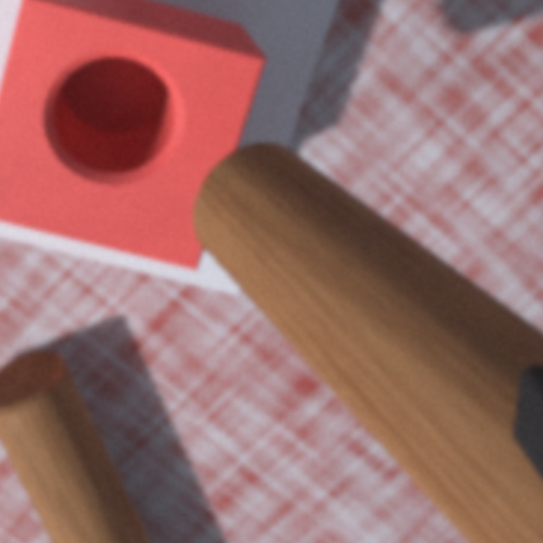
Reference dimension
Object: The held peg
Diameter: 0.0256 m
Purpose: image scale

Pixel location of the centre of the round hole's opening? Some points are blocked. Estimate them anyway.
(113, 118)
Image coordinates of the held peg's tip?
(249, 200)
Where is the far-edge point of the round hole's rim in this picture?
(127, 175)
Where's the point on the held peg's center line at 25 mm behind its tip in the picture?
(324, 268)
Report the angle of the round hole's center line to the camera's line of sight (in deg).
18 degrees
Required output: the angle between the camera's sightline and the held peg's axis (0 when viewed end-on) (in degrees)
41 degrees
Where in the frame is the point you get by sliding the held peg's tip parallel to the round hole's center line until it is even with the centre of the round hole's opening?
(233, 161)
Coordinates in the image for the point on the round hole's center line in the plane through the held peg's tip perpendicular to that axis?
(114, 152)
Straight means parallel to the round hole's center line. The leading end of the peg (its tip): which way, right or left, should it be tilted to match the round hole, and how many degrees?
Right, 19°
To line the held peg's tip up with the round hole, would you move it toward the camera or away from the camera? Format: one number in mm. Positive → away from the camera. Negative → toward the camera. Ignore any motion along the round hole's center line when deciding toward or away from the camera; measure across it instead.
-15.5
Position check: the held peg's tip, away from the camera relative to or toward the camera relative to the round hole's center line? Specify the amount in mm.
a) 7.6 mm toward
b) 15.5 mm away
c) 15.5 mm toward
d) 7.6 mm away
b
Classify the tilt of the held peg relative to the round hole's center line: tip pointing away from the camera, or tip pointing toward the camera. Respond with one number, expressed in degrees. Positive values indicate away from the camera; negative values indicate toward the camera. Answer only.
-10
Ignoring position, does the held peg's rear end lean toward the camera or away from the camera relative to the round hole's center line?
Away
